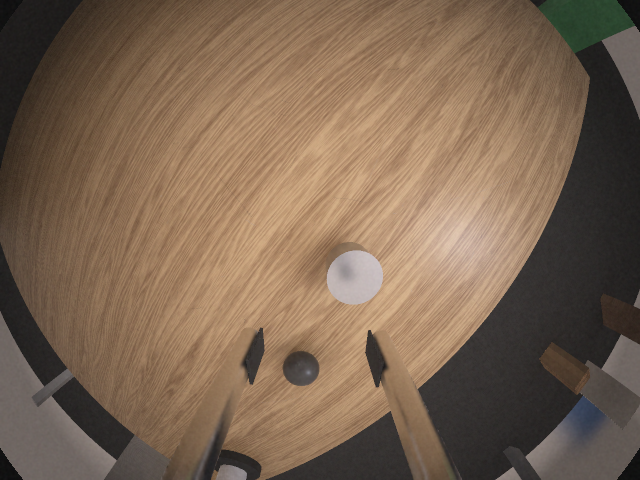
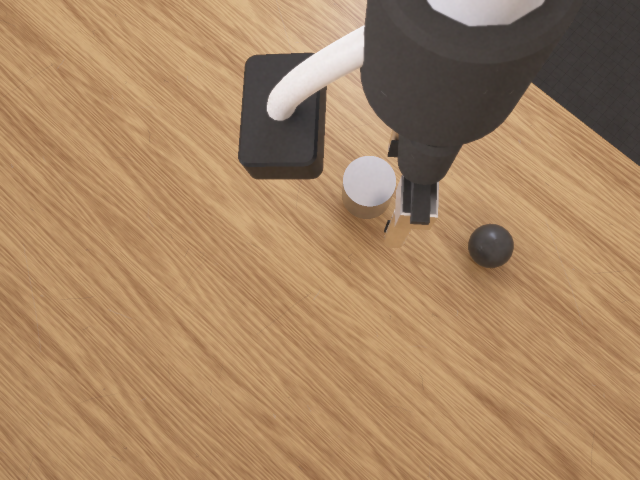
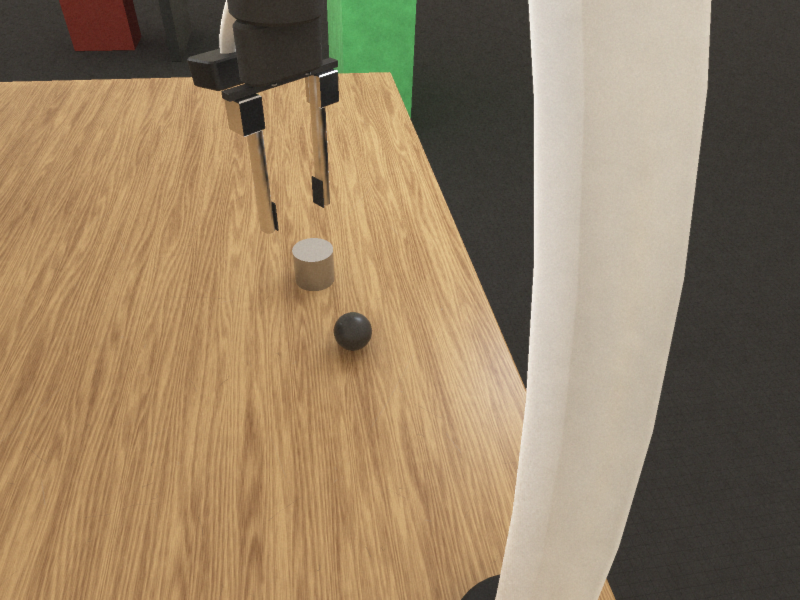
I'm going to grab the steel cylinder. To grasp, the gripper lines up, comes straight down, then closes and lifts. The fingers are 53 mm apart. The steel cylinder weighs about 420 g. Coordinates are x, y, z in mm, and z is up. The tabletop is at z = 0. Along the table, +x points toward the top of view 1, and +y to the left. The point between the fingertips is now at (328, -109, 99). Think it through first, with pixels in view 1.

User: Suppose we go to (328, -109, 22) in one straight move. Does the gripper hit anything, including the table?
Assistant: Path of the gripper's tip: (315, 341) to (316, 290)
Height above the table: 99 mm to 22 mm
After 62 mm, a finger hits the steel cylinder at (353, 289).
Answer: Yes.
